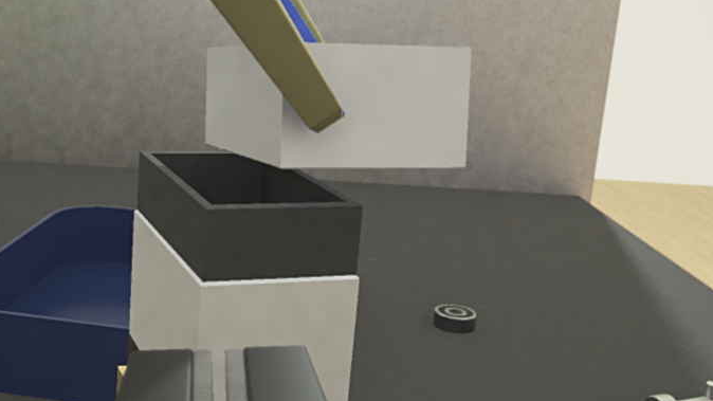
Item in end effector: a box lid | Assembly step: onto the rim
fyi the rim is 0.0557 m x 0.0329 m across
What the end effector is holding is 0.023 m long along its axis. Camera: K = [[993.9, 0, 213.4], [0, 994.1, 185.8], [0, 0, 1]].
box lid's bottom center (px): [320, 155]
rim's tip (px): [240, 175]
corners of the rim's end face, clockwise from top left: [139, 150], [266, 150], [363, 205], [207, 209]
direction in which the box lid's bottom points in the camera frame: [-0.02, 0.99, 0.11]
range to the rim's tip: 22.1 cm
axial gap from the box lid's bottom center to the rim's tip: 6 mm
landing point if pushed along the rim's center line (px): [318, 180]
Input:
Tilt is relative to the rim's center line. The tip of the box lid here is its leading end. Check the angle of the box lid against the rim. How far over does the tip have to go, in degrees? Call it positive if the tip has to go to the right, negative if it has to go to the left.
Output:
-2.6°
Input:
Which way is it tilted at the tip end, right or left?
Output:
right
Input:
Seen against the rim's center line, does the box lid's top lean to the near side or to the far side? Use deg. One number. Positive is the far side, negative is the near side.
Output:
6.4
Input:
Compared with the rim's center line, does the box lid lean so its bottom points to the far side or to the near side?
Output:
near side
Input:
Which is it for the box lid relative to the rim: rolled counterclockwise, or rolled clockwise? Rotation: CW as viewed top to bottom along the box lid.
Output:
clockwise
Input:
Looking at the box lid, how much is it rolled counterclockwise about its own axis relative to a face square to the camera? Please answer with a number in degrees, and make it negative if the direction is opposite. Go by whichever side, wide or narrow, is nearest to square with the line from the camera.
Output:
20.1
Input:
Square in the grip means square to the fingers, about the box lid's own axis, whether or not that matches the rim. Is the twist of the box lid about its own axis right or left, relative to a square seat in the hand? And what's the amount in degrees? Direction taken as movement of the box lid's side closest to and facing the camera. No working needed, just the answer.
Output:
right, 23.8°
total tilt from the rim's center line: 6.9°
